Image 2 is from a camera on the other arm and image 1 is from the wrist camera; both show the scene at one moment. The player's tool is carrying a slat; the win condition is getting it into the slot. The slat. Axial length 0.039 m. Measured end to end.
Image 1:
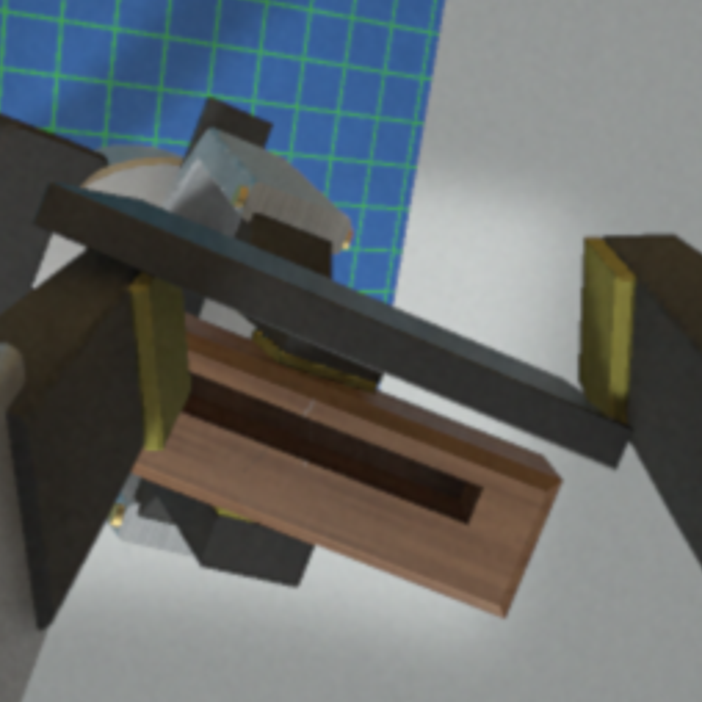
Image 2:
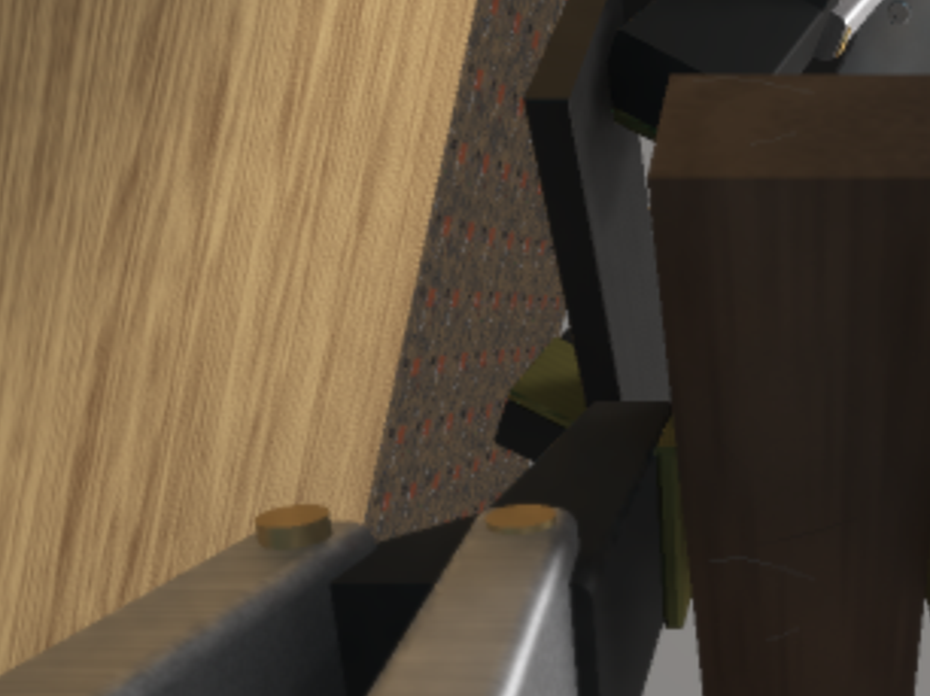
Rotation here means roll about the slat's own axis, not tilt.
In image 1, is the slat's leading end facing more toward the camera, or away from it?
Away
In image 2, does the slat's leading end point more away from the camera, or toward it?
Toward
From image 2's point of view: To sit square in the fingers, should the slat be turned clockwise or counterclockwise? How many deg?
24 deg clockwise
